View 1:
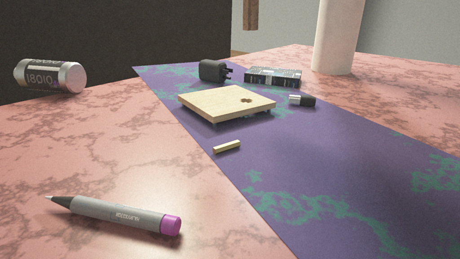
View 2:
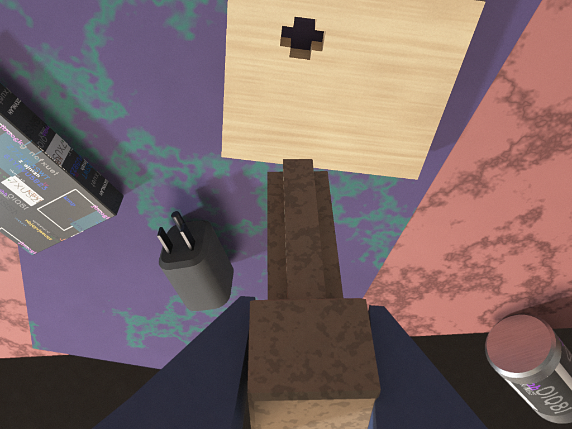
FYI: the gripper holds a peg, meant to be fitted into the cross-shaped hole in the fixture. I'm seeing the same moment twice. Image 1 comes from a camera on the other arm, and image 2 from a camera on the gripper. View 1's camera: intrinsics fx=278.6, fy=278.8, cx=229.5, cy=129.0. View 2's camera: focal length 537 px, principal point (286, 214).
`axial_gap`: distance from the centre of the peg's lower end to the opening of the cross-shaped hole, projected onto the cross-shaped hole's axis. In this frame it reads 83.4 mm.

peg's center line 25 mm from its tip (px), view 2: (301, 251)
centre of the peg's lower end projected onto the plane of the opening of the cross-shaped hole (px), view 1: (246, 100)
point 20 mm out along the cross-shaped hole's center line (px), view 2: (301, 65)
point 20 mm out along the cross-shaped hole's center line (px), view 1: (247, 84)
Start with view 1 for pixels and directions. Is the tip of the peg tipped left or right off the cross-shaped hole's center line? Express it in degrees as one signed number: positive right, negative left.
3
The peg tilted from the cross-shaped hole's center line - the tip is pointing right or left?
right
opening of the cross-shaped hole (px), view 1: (246, 100)
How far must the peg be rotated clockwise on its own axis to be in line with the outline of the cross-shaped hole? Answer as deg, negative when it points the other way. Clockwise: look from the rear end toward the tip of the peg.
6
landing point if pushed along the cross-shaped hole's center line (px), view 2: (302, 39)
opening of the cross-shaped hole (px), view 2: (302, 38)
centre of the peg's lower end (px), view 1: (250, 29)
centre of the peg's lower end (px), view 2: (297, 182)
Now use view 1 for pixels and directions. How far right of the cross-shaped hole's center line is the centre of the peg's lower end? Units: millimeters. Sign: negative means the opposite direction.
-0.1
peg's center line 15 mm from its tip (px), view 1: (250, 15)
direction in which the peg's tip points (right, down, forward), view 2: [-0.03, -0.70, 0.71]
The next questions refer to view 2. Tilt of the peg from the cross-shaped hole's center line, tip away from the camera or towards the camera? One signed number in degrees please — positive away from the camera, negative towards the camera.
0
